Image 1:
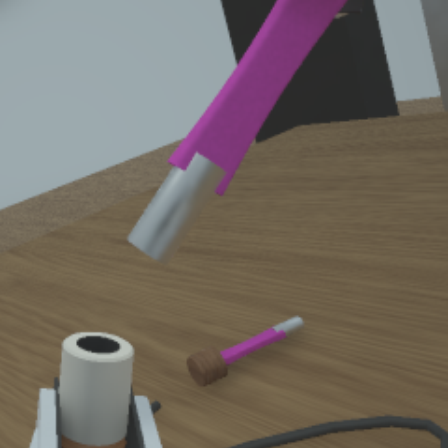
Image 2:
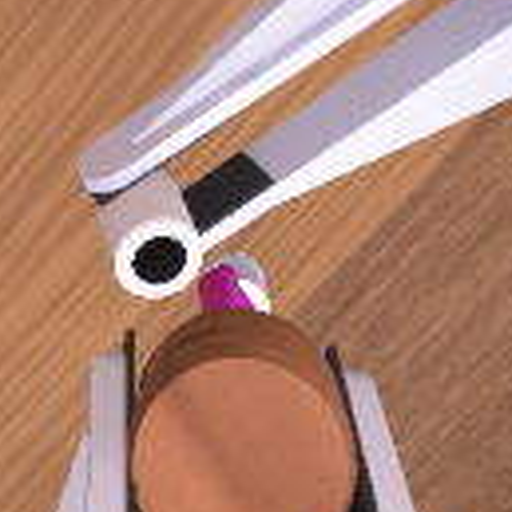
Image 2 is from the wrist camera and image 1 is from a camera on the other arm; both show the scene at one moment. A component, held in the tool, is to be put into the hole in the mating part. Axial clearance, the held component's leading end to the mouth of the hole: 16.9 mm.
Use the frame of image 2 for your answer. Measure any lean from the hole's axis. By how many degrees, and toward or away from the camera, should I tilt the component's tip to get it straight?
28 degrees, toward the camera.
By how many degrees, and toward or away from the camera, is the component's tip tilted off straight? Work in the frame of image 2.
28 degrees, away from the camera.
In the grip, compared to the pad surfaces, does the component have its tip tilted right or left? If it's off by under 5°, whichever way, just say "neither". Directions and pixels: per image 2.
right
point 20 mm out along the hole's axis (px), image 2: (199, 366)
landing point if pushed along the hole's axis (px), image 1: (136, 367)
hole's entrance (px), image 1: (98, 344)
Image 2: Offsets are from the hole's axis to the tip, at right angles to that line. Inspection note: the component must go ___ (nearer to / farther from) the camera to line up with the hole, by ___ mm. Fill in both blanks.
Farther from, 5.6 mm
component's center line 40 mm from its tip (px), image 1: (304, 10)
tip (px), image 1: (146, 252)
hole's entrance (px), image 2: (159, 260)
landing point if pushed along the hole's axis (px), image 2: (197, 201)
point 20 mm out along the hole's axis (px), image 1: (109, 217)
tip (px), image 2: (235, 283)
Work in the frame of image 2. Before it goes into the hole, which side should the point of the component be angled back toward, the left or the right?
It should be angled back toward the left.
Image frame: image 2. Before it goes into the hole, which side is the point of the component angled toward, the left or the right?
It's angled toward the right.
